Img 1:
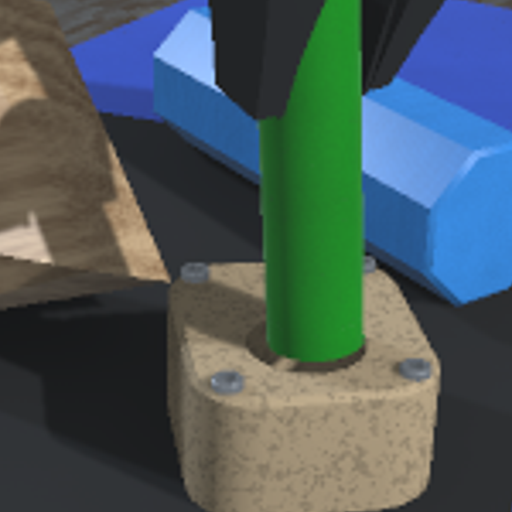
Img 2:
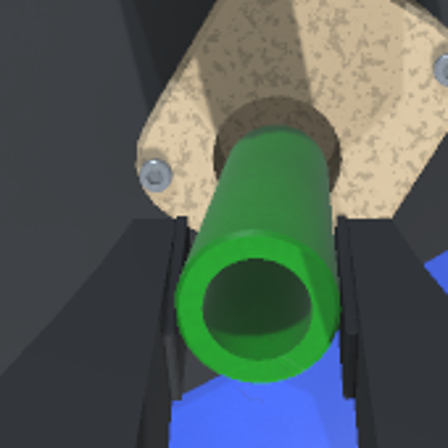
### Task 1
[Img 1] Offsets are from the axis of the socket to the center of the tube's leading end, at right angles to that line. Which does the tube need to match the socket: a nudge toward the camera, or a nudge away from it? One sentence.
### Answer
It needs a nudge away from the camera.

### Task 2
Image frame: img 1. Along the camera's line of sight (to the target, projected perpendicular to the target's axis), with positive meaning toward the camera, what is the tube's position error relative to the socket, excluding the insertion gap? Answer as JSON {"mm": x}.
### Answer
{"mm": 1.6}

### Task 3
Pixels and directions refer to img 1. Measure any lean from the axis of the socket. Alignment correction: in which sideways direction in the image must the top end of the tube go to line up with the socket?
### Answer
Right

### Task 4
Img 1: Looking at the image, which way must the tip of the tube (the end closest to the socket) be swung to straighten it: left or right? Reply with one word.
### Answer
left

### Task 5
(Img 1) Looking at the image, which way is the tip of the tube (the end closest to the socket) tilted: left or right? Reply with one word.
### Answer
right

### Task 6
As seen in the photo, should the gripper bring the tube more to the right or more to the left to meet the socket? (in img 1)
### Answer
It should bring it more to the left.

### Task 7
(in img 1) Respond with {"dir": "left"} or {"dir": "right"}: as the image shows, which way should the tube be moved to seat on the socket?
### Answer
{"dir": "left"}

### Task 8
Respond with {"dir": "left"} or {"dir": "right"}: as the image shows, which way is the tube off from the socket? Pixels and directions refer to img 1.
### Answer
{"dir": "right"}

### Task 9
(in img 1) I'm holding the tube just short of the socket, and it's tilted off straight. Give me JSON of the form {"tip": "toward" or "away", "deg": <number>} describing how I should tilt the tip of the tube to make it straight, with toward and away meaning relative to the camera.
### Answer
{"tip": "away", "deg": 2}

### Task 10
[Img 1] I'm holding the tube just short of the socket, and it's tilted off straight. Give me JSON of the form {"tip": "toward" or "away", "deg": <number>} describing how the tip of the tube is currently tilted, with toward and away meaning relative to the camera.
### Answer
{"tip": "toward", "deg": 2}

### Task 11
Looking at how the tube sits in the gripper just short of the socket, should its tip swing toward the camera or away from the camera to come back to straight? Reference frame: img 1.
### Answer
Its tip should swing 2° away from the camera.
